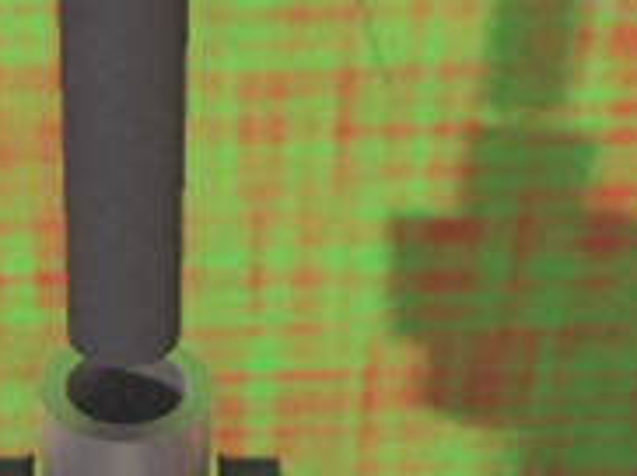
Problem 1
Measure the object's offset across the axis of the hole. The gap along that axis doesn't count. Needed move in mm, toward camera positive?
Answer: 3.7 mm
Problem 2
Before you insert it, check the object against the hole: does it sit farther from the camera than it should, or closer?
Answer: Farther
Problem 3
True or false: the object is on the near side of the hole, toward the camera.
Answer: False
